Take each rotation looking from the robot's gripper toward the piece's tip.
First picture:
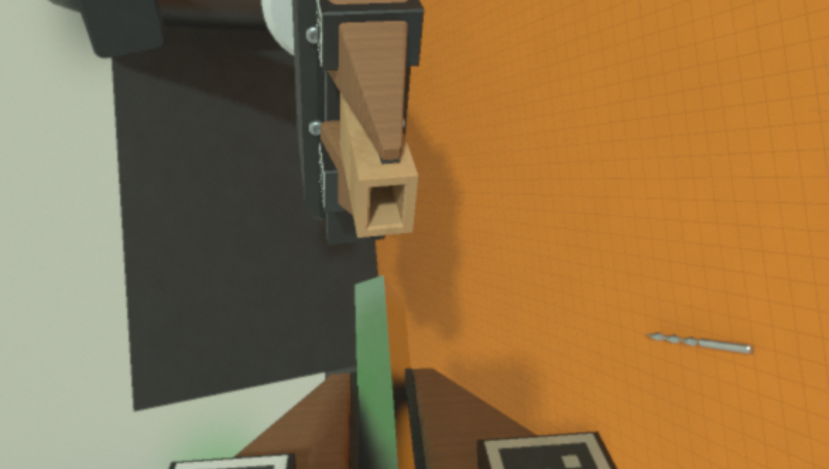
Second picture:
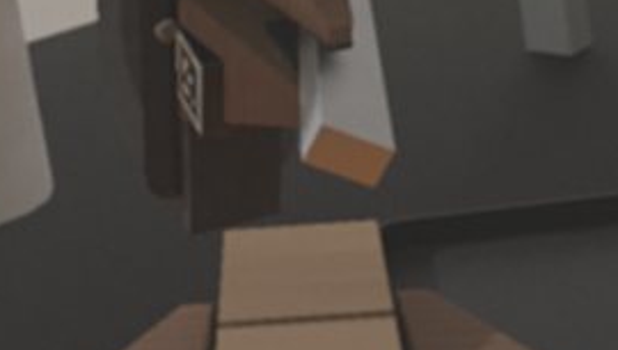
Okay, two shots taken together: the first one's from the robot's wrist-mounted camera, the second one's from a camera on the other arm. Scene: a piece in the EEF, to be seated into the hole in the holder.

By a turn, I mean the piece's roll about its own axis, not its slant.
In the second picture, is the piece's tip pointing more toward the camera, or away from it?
toward
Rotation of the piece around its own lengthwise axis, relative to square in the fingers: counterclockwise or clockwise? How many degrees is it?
counterclockwise, 22 deg
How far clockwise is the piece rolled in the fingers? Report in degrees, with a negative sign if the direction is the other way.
-22
